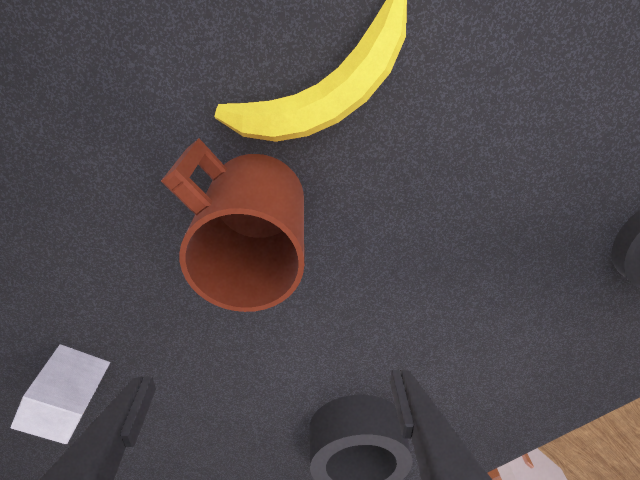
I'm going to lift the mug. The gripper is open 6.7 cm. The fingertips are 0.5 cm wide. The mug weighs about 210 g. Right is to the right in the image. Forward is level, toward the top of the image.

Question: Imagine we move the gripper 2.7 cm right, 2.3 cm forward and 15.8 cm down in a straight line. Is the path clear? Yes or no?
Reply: Yes
